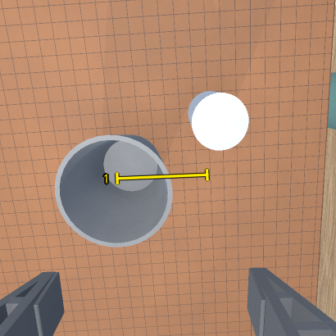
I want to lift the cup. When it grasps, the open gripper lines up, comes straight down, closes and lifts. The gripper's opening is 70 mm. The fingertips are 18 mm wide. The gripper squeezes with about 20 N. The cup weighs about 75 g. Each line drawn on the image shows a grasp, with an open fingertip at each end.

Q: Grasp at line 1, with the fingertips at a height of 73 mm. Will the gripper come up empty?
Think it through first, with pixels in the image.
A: Open fingertips: (117, 178) and (207, 174)
Way in: clear.
The fingers overlap it by 22 mm from their tips.
Width at the pads: 8 mm
Once gripped, the pads press on it about 15° from head-on.
Weight: about 75 g
Center of mass: (124, 176), 39 mm horizontally from the middle of where it's gripped
The pads can hold that.
Answer: No.
